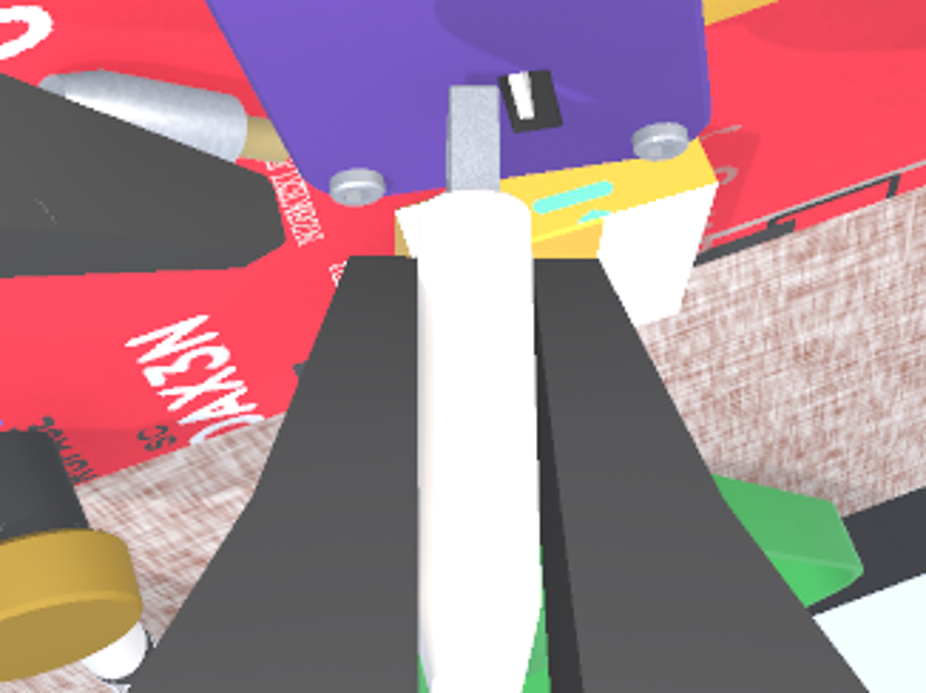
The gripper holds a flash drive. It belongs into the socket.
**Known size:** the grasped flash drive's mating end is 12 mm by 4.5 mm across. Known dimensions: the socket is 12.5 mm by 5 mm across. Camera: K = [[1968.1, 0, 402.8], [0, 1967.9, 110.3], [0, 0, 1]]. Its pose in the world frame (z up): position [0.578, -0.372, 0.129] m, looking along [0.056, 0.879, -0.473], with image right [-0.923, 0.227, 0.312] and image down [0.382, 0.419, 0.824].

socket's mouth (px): (531, 102)
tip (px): (471, 119)
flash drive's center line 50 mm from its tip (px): (476, 644)
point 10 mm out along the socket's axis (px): (542, 196)
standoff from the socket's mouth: 2.7 mm
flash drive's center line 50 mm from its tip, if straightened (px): (529, 656)
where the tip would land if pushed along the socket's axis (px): (468, 93)

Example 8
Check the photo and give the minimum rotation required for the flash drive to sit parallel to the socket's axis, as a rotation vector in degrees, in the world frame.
[-6, -4, 1]

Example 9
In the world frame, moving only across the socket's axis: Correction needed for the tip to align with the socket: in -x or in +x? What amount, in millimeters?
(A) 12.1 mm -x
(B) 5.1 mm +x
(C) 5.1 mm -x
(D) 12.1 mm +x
C

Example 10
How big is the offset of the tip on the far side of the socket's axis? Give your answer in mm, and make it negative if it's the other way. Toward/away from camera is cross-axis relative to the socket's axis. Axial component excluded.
-3.3

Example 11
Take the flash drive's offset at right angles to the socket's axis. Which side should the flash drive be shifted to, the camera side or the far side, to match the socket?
The far side, 3.3 mm.

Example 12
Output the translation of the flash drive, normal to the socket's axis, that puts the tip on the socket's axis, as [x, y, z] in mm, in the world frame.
[-5.1, 4.1, 1.3]

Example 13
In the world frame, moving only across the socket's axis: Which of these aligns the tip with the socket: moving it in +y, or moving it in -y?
+y

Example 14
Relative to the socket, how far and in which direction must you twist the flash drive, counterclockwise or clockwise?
Twist it 11° counterclockwise.

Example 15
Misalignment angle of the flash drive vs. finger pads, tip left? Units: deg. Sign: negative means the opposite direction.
0

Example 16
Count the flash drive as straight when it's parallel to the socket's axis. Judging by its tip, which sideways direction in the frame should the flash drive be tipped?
Left

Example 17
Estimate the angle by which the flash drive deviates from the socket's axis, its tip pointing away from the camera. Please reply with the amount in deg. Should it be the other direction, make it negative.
6
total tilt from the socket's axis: 7°
